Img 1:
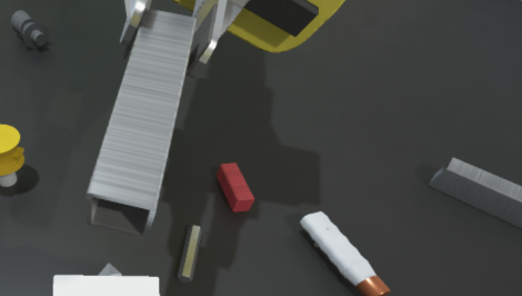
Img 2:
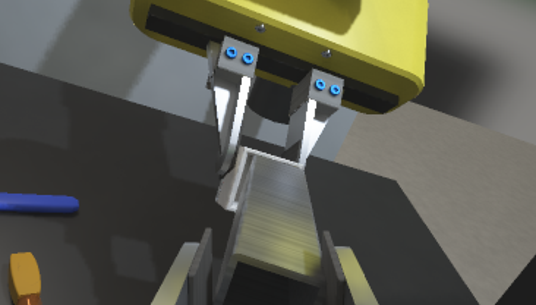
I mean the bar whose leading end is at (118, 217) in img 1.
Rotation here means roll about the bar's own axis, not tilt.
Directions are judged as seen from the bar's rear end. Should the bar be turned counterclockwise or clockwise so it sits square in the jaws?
counterclockwise
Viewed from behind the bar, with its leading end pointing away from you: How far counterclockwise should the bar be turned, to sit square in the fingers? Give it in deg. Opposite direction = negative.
18
